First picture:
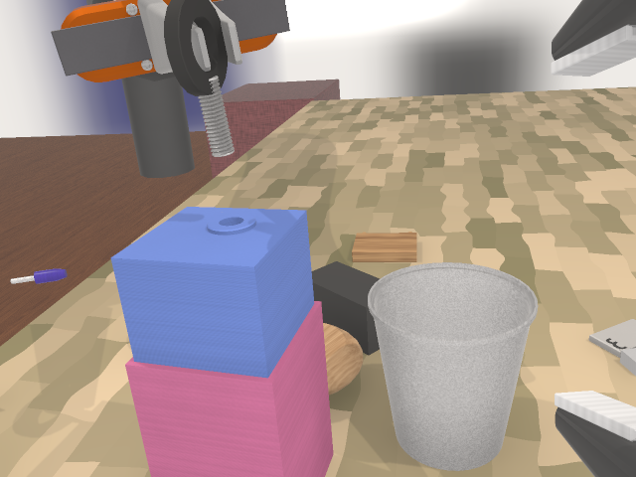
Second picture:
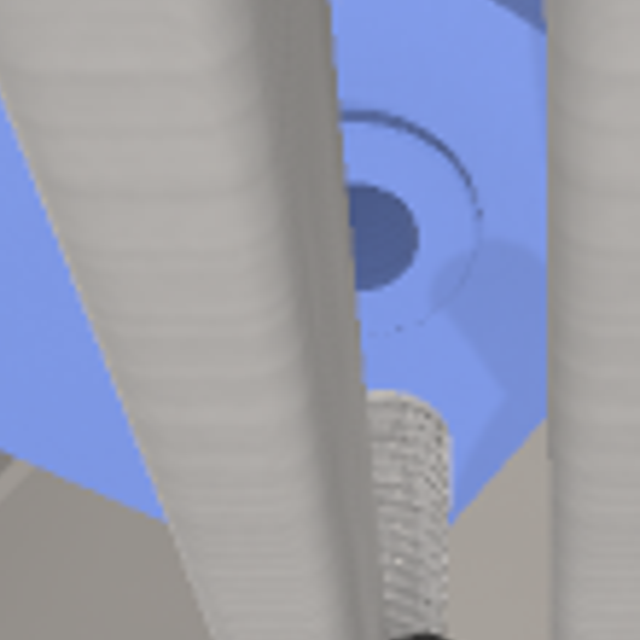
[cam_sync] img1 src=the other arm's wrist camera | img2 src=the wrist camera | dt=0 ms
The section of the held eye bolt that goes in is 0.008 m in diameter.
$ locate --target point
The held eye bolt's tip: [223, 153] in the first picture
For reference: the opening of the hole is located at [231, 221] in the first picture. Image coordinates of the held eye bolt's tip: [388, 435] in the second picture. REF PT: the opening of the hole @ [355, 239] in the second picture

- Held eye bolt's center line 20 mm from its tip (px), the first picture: [209, 94]
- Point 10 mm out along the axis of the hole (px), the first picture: [227, 193]
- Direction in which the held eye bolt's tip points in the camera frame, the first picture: [0.15, 0.89, 0.43]
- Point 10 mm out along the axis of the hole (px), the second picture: [363, 339]
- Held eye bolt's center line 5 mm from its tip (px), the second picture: [385, 496]
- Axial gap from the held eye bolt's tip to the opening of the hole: 23.2 mm
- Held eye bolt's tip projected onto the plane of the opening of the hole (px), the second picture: [367, 190]
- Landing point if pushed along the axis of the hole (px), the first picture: [232, 217]

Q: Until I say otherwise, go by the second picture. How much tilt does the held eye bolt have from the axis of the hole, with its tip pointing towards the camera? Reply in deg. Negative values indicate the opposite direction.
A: 2

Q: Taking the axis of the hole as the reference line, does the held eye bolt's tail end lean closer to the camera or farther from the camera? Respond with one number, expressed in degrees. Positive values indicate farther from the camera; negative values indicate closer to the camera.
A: 2

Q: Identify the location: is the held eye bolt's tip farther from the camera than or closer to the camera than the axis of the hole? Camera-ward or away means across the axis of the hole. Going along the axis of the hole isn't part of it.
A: Closer

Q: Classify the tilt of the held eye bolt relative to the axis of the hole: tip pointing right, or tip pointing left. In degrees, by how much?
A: 6° right

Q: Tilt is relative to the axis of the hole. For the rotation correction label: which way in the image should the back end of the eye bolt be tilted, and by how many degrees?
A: Right, 6°

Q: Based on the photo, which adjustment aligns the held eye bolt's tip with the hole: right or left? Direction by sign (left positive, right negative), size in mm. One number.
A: 1.1

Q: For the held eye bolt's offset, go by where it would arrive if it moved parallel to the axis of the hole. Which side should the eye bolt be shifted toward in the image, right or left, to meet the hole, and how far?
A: Left, 1.1 mm
